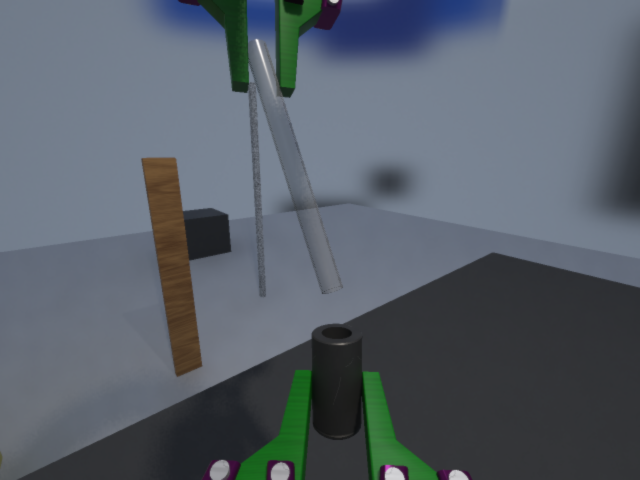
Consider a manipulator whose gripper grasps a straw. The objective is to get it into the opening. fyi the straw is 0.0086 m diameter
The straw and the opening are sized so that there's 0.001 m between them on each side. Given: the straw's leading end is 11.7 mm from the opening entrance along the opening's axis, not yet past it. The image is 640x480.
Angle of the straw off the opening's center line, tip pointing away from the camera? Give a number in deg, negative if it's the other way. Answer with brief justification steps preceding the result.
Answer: If it were straight, the straw would be seen about 75° from end-on
It's seen about 80° from end-on
Its rear end leans 80 - 75 = 5° away from the camera, so its tip points toward the camera
=> -5
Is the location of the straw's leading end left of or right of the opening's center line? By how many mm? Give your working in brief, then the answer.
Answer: Tip at (332, 290), opening at (336, 332)
Gap along the axis ≈ 11.7 mm
Pushed straight in, it lands at (332, 319)
Its miss has a component of 4.4 px left
Scale that way ≈ 2.73 px/mm
Offset = 4.4 / 2.73 = 1.6 mm
=> Left, 1.6 mm
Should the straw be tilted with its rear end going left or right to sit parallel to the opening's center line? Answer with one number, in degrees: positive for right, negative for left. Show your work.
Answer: Tip at (332, 290)
50 mm back along its center line: (293, 166)
If it were straight, that would be at (332, 157)
The difference has a component of 39.8 px left
At about 2.65 px/mm, that's 39.8 / 2.65 = 15.0 mm
Its rear end leans asin(15.0 / 50) = 17° that way, so its tip points right
=> 17
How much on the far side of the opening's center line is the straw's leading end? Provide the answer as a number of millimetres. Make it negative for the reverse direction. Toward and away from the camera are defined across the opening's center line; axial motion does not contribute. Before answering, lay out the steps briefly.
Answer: Tip at (332, 290), opening at (336, 332)
Gap along the axis ≈ 11.7 mm
Pushed straight in, it lands at (332, 319)
Its miss has a component of 13.0 px away from the camera
Scale that way ≈ 1.04 px/mm
Offset = 13.0 / 1.04 = 12.5 mm
=> 12.5
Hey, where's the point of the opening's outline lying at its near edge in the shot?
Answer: (336, 339)
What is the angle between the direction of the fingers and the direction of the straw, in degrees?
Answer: 18°
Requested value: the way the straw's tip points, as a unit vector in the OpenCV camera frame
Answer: [0.30, 0.95, 0.00]
